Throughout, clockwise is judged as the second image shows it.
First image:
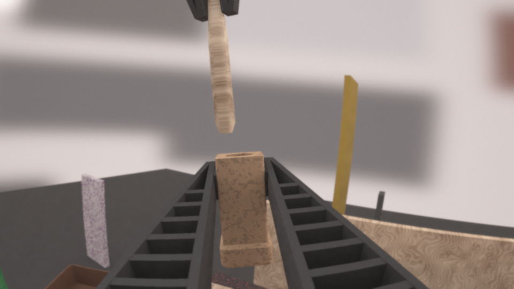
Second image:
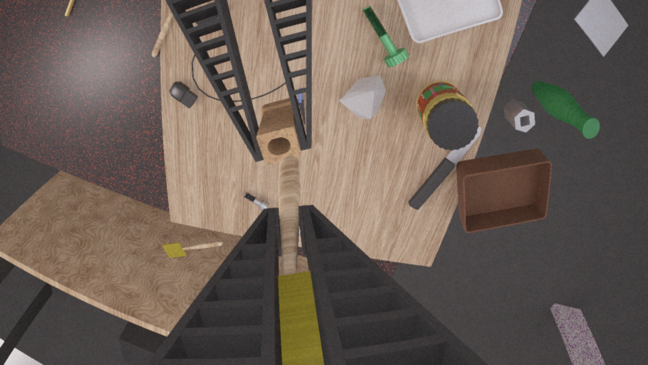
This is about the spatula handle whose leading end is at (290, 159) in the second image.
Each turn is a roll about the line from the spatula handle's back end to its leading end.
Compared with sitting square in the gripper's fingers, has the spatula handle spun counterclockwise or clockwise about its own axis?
counterclockwise
